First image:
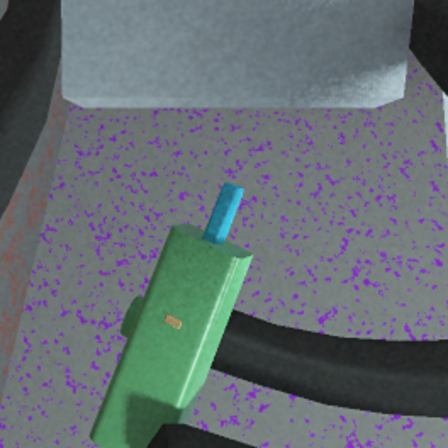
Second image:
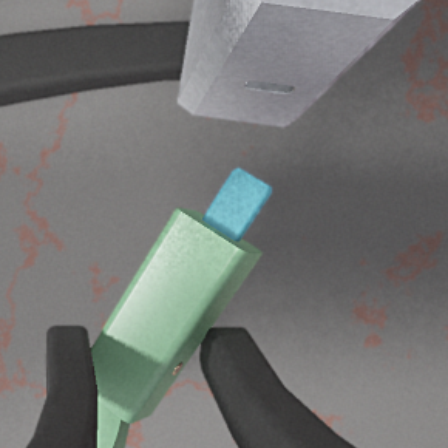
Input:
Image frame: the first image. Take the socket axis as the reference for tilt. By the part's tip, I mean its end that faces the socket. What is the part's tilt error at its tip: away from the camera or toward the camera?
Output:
The tip is off by 24° away from the camera.
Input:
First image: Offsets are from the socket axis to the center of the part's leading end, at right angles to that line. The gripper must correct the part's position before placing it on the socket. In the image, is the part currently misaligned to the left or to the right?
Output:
To the right
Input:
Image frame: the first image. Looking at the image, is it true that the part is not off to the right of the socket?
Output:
No
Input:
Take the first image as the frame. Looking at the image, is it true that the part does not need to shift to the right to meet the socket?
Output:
Yes
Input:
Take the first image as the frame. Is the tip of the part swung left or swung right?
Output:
It's swung right.
